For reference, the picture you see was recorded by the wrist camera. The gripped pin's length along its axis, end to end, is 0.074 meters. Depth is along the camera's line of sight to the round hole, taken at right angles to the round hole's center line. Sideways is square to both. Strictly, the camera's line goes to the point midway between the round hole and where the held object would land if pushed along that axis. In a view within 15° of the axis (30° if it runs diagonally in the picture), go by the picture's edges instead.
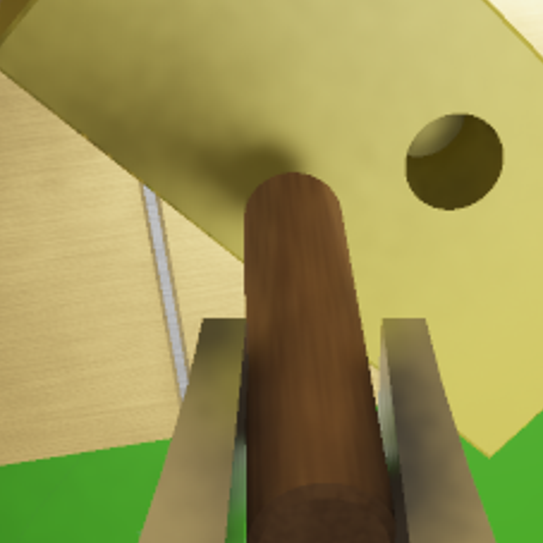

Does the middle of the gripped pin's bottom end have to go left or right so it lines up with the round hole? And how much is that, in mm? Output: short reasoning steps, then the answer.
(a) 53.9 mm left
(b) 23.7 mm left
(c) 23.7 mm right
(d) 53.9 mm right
Tip at [293, 216], round hole at [454, 162]
Gap along the axis ≈ 11.3 mm
Pushed straight in, it lands at [283, 186]
Its miss has a component of 163.9 px left
Scale that way ≈ 6.91 px/mm
Offset = 163.9 / 6.91 = 23.7 mm
Answer: c

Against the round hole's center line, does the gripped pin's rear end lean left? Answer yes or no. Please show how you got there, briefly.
Tip at [293, 216]
50 mm back along its center line: [310, 407]
If it were straight, that would be at [352, 402]
The difference has a component of 39.3 px left
At about 9.62 px/mm, that's 39.3 / 9.62 = 4.1 mm
Its rear end leans asin(4.1 / 50) = 5° that way, so its tip points right
Answer: Yes

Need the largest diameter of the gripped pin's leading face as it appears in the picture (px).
84

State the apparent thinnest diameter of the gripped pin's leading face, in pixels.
77

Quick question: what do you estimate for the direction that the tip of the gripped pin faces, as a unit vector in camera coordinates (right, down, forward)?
[-0.06, -0.52, 0.85]

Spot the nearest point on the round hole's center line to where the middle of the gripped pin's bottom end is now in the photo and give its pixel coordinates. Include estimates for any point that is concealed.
[473, 191]
